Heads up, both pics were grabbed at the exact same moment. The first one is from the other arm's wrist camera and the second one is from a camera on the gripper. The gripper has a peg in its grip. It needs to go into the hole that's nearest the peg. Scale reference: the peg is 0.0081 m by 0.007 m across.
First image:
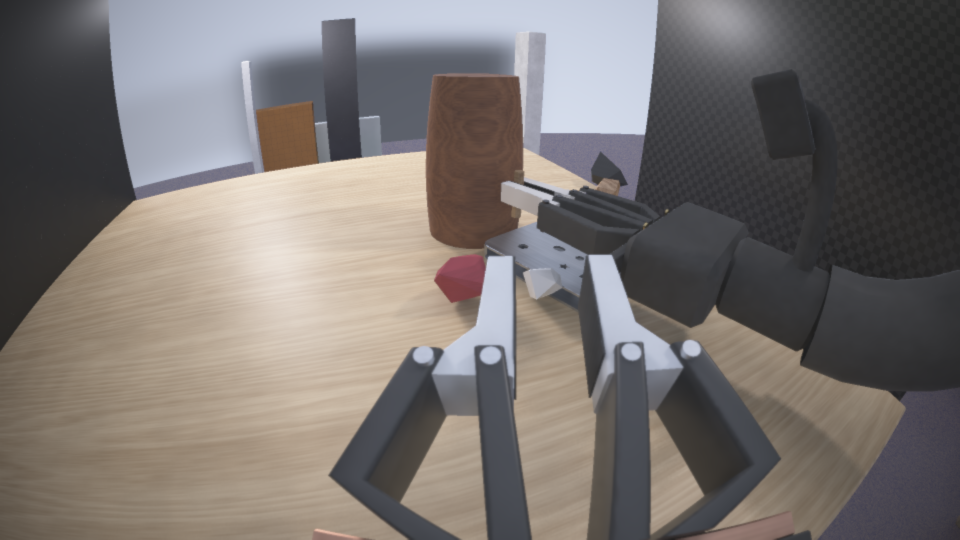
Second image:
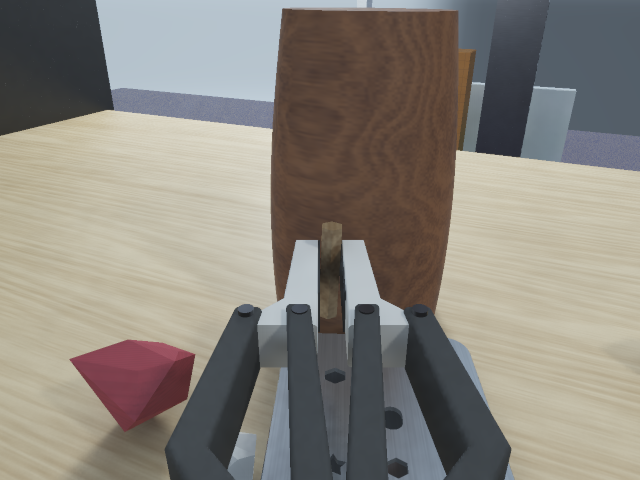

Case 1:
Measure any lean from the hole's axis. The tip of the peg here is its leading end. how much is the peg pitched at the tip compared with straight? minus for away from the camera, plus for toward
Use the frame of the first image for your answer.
+2°
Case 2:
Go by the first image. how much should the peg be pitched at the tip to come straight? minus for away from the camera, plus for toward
-2°
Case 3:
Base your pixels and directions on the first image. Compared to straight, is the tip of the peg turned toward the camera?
Yes
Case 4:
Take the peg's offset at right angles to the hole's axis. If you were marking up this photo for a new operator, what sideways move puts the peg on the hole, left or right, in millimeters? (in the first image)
Right, 7.3 mm
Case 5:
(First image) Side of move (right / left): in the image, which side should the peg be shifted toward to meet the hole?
Right
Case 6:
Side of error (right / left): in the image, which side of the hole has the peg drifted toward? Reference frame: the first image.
Left
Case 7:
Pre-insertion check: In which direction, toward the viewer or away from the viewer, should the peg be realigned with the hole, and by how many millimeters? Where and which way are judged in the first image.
Toward the viewer, 1.7 mm
